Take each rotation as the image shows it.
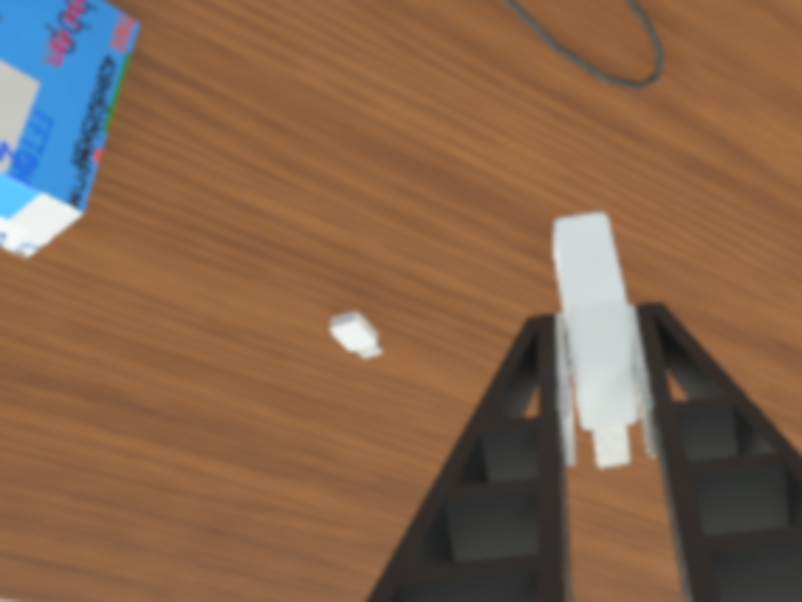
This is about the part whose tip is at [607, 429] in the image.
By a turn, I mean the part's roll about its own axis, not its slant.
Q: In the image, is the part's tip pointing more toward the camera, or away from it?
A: away
